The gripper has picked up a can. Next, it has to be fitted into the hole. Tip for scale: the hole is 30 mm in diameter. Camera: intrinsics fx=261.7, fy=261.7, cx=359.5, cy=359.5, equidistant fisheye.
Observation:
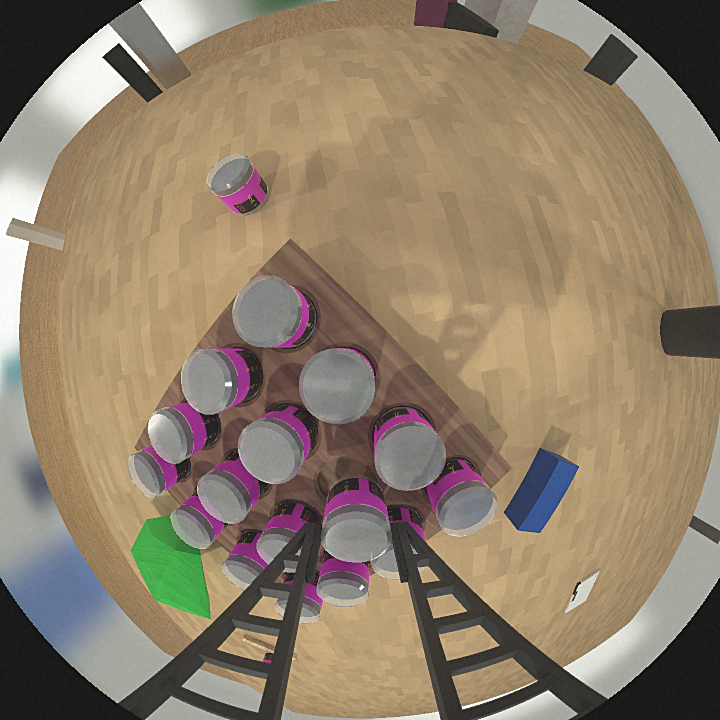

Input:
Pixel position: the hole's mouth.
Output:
(345, 485)

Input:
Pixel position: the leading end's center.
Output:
(355, 496)

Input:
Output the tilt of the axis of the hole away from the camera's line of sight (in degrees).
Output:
31 degrees

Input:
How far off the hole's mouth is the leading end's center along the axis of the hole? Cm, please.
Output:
0.55 cm

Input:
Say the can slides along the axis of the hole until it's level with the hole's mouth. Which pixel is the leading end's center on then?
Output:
(356, 491)

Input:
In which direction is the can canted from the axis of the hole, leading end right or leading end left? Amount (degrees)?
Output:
left, 3 degrees

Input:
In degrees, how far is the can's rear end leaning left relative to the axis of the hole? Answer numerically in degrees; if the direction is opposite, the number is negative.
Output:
-3

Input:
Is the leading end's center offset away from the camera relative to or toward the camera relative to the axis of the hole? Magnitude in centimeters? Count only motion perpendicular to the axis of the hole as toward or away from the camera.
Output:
away, 0.29 cm

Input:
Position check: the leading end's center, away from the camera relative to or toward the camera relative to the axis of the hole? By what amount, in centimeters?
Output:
away, 0.29 cm

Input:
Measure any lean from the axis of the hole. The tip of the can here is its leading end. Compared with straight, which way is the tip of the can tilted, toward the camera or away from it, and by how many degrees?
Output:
Away from the camera, 2°

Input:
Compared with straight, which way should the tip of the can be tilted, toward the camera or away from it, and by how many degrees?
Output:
Toward the camera, 2°

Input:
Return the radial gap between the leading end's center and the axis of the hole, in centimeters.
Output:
0.70 cm
